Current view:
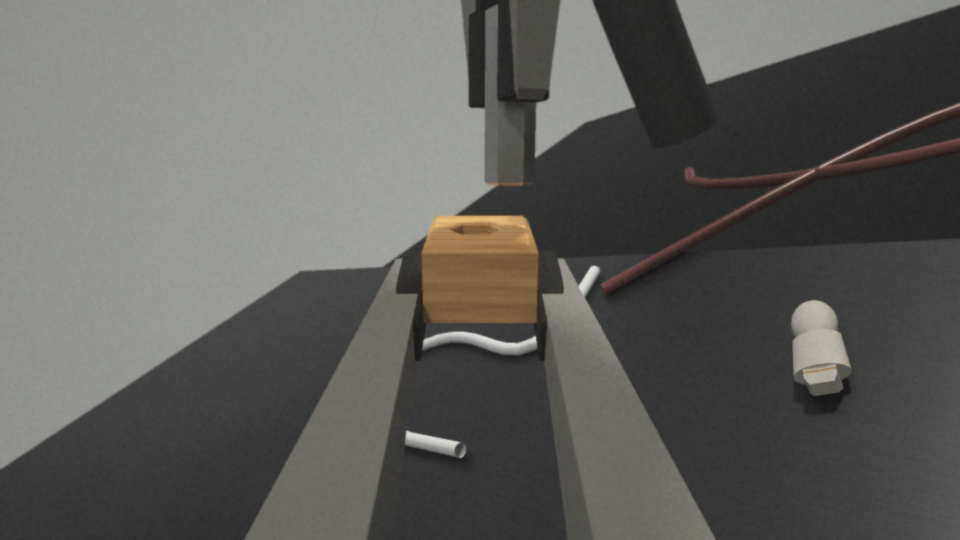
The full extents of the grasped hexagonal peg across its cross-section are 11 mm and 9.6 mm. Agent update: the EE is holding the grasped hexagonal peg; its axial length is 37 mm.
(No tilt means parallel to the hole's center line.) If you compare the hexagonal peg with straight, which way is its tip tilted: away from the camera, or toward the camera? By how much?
Toward the camera, 7.4 degrees
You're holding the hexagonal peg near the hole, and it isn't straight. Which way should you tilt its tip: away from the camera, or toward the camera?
away
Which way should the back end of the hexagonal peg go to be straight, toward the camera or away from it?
Toward the camera, by 7.4°.
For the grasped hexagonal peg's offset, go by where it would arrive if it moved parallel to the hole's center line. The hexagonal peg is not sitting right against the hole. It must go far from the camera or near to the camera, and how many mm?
Near to the camera, by 3.0 mm.
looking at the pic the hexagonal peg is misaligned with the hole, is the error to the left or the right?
to the right
